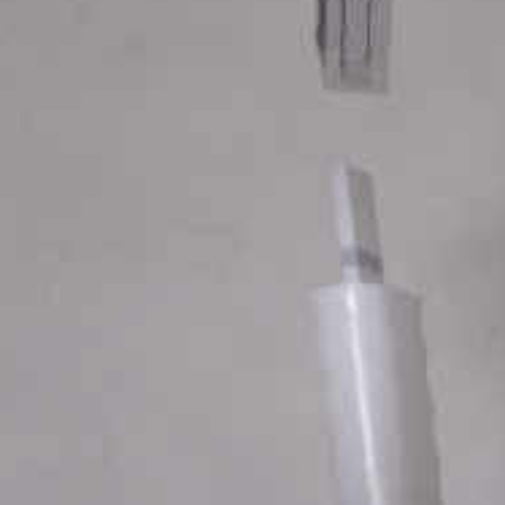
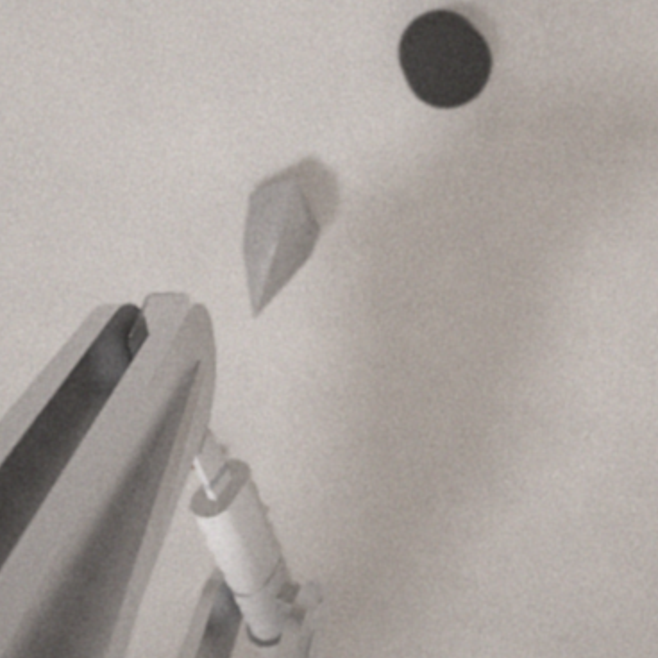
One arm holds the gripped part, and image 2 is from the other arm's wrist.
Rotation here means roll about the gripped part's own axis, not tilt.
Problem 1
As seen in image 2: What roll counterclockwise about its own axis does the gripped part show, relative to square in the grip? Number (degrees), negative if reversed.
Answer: -7
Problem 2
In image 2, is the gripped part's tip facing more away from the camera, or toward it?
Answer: Toward
